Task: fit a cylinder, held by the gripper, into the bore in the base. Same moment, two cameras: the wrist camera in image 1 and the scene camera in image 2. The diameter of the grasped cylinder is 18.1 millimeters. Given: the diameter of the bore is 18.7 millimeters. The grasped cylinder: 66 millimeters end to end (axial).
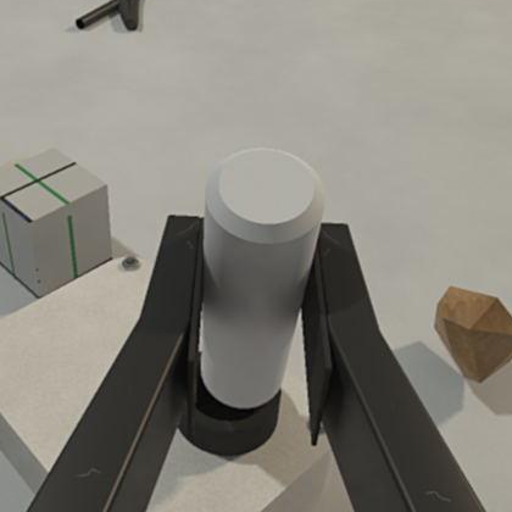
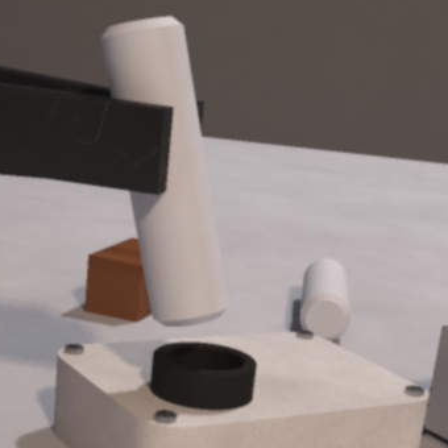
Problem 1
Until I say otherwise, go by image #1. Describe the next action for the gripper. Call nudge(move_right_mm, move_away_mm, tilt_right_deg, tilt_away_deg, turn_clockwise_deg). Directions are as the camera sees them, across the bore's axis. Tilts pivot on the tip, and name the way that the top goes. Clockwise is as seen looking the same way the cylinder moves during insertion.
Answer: nudge(-3.1, 3.3, -1, 16, 0)
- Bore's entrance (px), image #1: [227, 386]
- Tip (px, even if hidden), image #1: [242, 371]
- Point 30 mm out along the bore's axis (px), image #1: [233, 291]
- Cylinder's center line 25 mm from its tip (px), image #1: [249, 317]
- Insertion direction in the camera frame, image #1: [-0.02, 0.81, 0.59]
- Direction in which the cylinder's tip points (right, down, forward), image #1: [0.00, 0.61, 0.79]
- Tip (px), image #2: [192, 319]
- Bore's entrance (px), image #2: [205, 357]
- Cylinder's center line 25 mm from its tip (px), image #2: [173, 212]
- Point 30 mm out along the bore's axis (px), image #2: [218, 232]
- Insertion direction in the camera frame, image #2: [-0.12, 0.92, 0.36]
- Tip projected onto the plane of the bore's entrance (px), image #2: [188, 357]
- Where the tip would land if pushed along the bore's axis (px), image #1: [239, 399]
